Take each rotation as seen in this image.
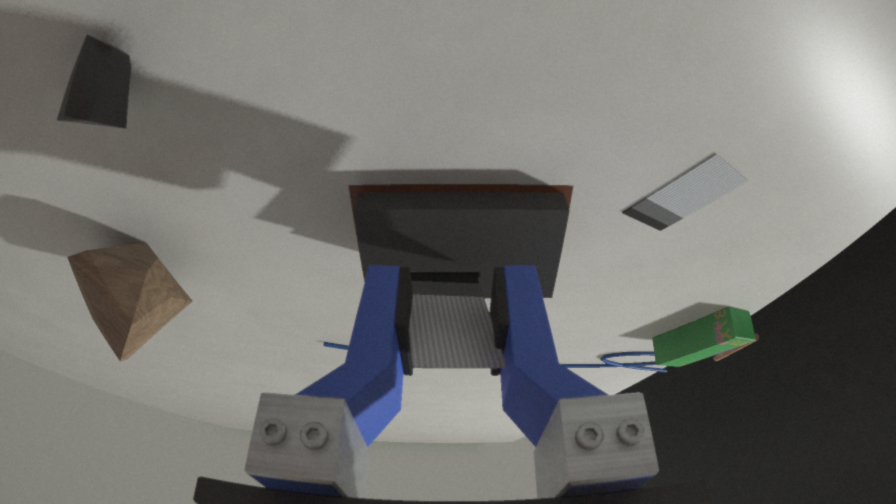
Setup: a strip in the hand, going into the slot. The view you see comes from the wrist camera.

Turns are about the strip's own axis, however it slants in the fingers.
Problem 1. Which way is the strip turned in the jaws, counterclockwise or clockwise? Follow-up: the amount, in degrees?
Clockwise, 9 degrees
